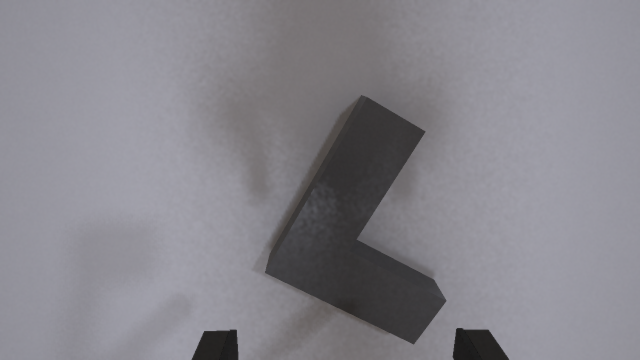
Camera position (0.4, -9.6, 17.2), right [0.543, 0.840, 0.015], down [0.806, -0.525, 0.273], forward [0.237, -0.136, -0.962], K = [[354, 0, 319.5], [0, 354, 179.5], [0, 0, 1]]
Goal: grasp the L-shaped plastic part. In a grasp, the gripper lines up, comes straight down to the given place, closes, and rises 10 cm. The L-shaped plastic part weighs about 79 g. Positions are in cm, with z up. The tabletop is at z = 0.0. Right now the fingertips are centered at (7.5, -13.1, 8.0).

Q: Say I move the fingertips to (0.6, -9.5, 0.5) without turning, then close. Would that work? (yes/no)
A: no

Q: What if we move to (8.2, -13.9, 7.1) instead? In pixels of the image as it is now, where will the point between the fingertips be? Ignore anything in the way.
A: (334, 348)

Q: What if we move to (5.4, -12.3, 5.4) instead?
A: (327, 240)

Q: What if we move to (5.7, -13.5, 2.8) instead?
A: (307, 233)

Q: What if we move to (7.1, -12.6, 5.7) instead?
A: (346, 284)

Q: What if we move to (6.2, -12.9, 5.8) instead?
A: (327, 273)
